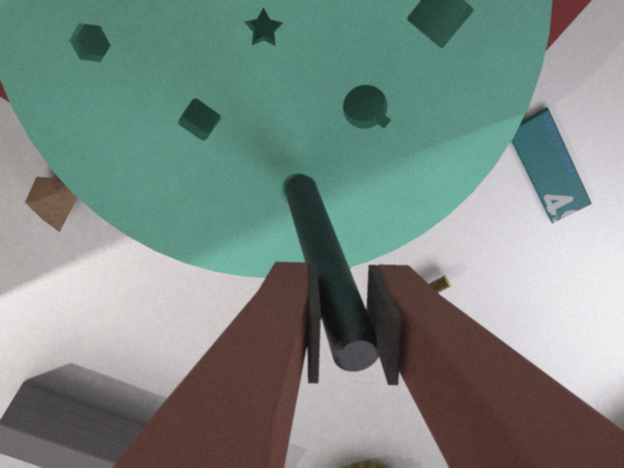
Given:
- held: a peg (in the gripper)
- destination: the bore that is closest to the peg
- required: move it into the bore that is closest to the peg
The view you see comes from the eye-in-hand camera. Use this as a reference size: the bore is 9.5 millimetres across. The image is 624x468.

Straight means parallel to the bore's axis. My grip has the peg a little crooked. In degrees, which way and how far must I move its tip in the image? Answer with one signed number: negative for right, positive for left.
-9°
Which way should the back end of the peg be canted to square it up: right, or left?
It should be canted left.
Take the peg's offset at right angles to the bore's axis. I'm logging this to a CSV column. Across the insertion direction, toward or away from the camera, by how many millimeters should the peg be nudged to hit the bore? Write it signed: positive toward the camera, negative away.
-2.8
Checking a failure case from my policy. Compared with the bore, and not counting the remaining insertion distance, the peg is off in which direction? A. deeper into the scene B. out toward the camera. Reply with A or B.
B
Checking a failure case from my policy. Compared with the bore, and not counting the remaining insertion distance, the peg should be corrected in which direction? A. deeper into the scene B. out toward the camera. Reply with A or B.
A
